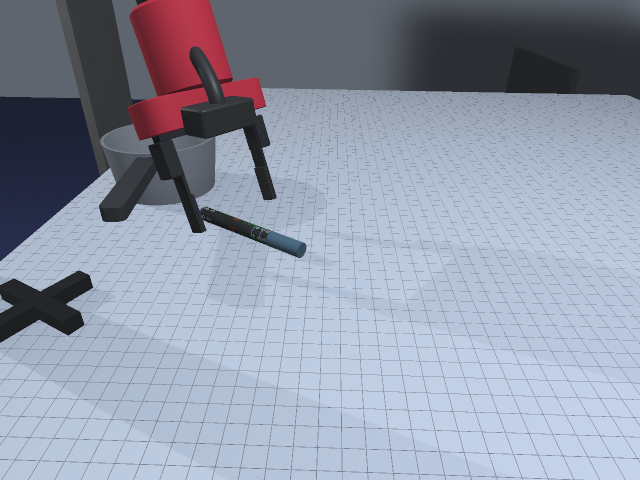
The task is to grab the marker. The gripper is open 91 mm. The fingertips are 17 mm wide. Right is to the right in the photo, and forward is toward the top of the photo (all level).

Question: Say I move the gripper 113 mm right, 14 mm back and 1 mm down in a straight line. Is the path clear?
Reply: Yes
